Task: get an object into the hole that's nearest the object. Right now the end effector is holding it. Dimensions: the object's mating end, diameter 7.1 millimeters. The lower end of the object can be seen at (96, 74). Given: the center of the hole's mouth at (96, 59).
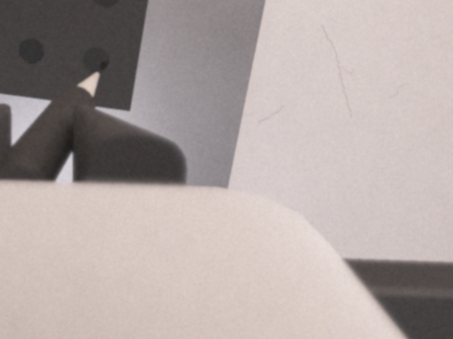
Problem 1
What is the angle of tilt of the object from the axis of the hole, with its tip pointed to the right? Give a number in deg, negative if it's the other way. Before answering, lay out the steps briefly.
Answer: Tip at (96, 74)
50 mm back along its center line: (63, 122)
If it were straight, that would be at (110, 128)
The difference has a component of 47.4 px to the left
At about 4.64 px/mm, that's 47.4 / 4.64 = 10.2 mm
Its rear end leans asin(10.2 / 50) = 12° that way, so its tip points to the right
=> 12
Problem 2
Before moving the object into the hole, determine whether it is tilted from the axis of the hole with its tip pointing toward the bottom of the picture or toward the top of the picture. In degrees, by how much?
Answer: down, 1 deg
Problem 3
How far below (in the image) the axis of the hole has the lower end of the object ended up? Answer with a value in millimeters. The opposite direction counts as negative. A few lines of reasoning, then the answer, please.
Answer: Tip at (96, 74), hole at (96, 59)
Gap along the axis ≈ 6.4 mm
Pushed straight in, it lands at (95, 69)
Its miss has a component of 10.1 px toward the bottom of the picture
Scale that way ≈ 3.21 px/mm
Offset = 10.1 / 3.21 = 3.1 mm
=> 3.1
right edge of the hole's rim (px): (109, 59)
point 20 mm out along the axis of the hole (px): (100, 74)
